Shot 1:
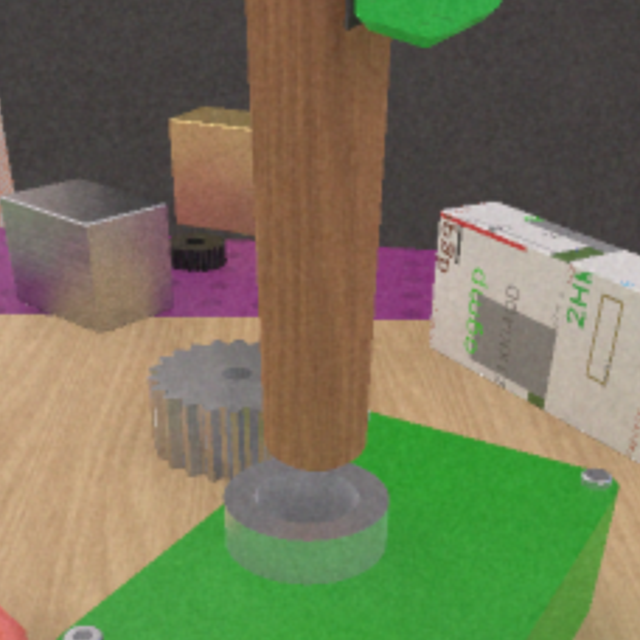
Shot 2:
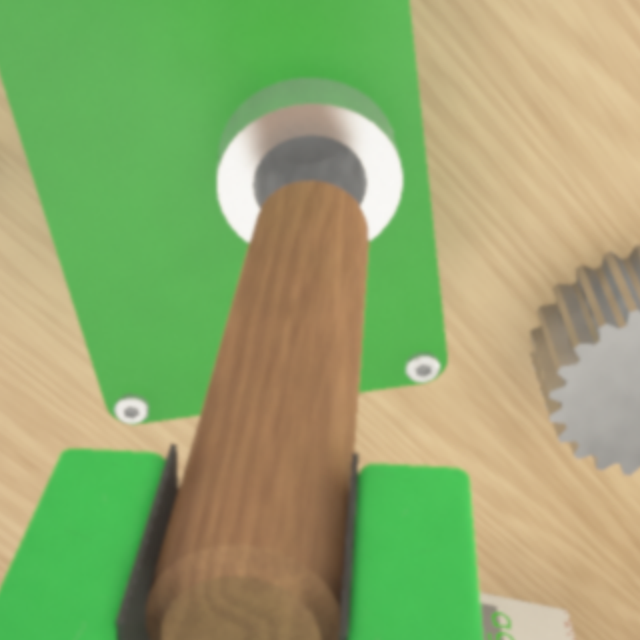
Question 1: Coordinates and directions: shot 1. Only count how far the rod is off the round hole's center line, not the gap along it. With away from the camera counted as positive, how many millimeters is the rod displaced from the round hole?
1.9 mm
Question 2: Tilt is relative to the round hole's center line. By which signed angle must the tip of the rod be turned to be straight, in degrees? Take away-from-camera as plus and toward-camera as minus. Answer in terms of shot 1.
-12°
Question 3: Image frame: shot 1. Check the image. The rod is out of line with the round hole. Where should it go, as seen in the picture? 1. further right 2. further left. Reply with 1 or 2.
2
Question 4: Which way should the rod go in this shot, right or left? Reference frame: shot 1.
It should go left.
